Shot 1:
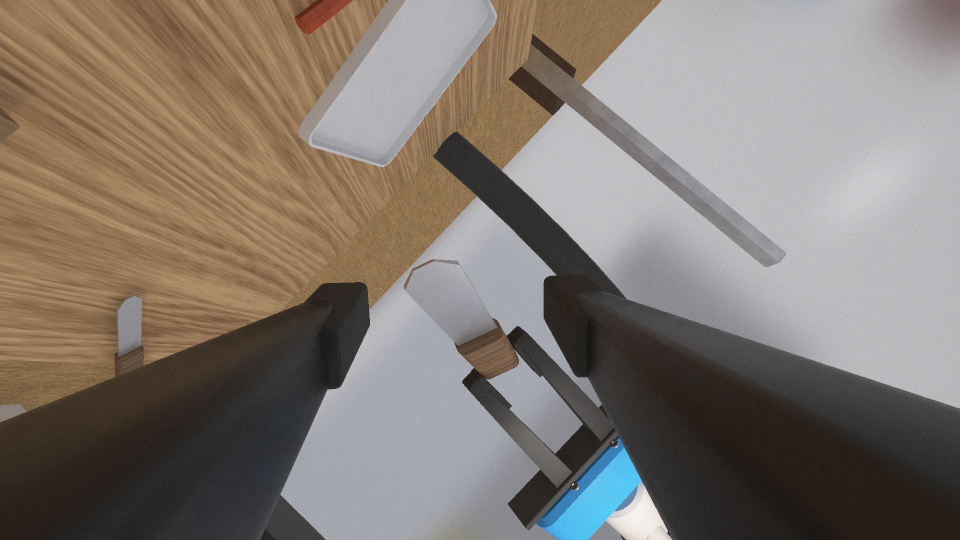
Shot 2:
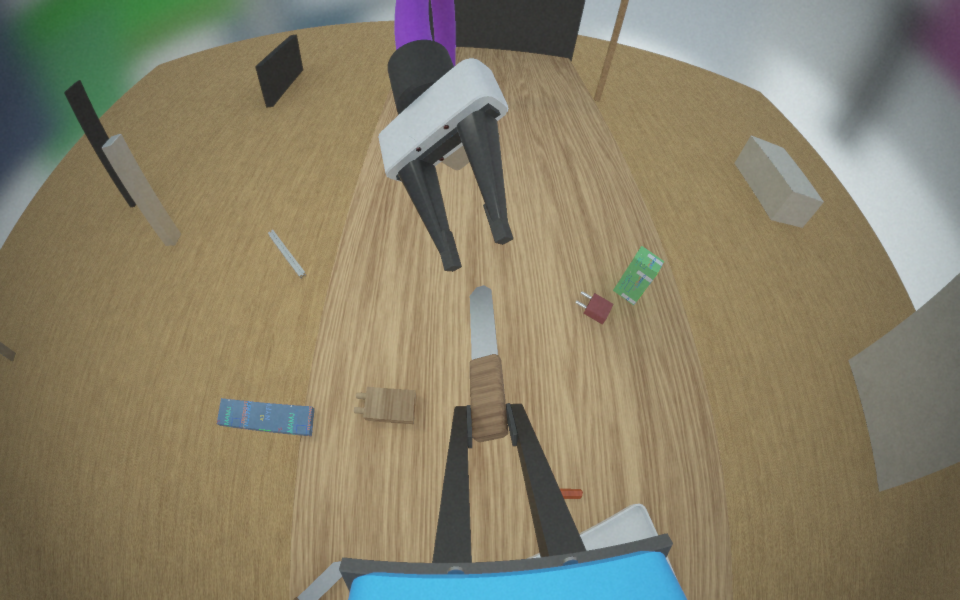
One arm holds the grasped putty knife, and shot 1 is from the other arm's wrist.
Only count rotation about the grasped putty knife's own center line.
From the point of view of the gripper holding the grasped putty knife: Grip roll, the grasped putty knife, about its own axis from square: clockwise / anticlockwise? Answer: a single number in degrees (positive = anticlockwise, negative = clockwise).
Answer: 20

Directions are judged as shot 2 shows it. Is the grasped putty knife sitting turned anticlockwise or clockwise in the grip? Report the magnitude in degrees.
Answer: anticlockwise, 20°

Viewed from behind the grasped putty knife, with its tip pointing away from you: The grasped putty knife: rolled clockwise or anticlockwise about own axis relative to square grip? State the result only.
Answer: anticlockwise

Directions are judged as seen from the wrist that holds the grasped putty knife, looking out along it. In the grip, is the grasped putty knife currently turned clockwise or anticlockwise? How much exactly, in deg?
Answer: anticlockwise, 20°
